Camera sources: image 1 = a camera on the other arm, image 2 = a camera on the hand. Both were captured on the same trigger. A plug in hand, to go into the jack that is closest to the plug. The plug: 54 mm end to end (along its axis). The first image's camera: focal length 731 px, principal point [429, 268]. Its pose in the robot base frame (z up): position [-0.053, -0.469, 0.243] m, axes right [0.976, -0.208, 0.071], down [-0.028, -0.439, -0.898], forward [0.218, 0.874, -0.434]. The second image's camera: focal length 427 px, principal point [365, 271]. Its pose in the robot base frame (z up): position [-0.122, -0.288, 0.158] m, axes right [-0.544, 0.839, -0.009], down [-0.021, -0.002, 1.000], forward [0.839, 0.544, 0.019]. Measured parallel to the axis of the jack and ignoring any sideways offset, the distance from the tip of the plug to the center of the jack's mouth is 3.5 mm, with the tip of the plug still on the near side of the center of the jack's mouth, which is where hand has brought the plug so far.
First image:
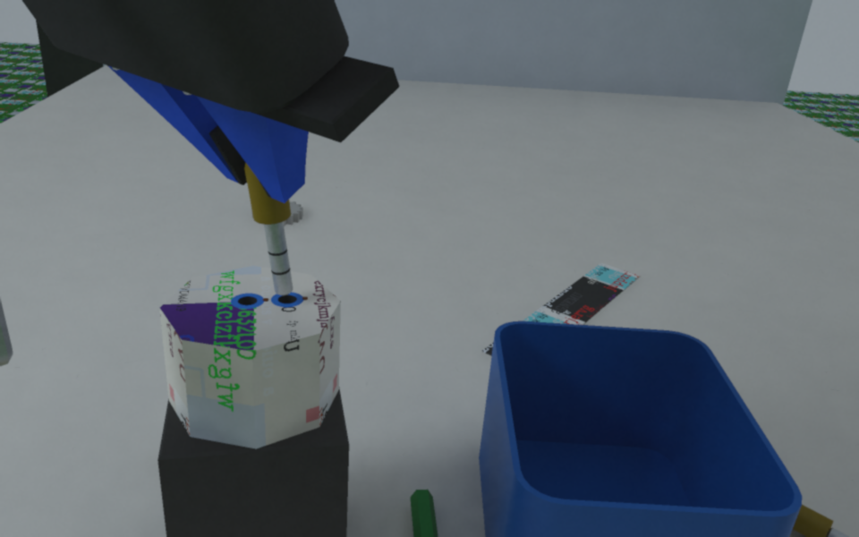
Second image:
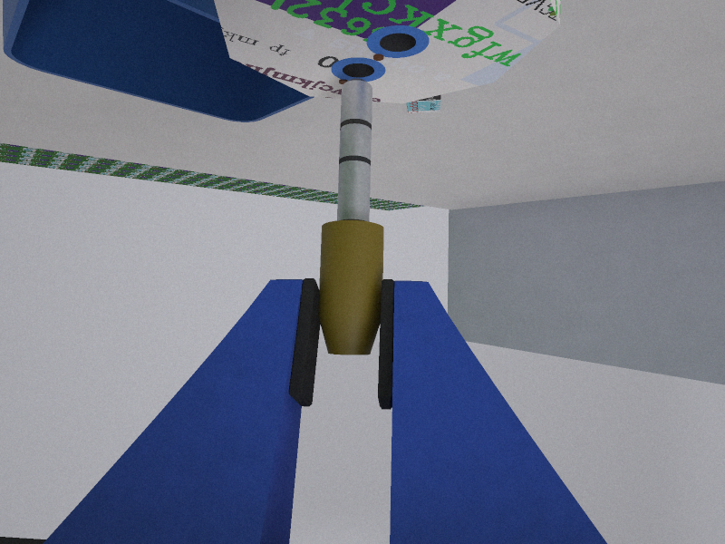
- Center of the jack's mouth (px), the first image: [287, 299]
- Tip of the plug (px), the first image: [284, 291]
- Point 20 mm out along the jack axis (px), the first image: [286, 247]
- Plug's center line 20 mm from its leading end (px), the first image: [276, 242]
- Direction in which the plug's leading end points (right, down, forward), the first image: [0.02, 0.84, 0.54]
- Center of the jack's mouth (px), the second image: [358, 70]
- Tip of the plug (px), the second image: [357, 84]
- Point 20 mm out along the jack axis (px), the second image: [357, 167]
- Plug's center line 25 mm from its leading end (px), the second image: [353, 203]
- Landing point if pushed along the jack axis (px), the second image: [357, 67]
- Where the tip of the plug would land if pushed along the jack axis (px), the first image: [284, 300]

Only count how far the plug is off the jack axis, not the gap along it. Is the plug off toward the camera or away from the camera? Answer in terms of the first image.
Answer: toward the camera

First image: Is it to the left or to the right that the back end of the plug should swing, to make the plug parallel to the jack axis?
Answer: Right

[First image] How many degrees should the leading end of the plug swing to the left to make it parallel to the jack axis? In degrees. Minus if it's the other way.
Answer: 6

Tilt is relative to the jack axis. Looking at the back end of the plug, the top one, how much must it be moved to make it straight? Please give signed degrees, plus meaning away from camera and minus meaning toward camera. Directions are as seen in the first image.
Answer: +6°

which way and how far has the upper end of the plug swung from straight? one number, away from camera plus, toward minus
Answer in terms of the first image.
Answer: -6°
